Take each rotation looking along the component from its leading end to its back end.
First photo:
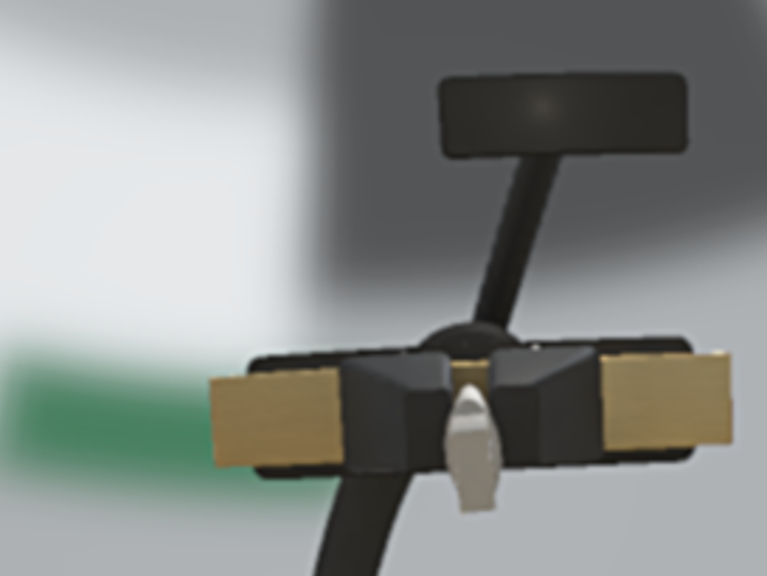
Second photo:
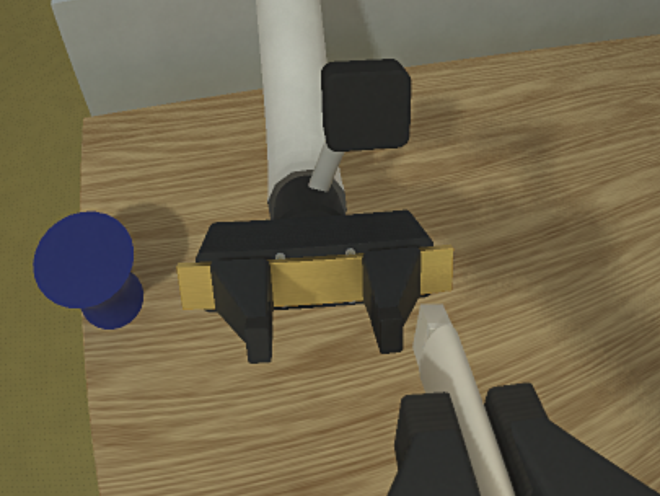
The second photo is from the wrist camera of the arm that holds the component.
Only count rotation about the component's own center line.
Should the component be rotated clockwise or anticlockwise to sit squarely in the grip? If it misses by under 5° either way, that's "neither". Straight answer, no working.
neither
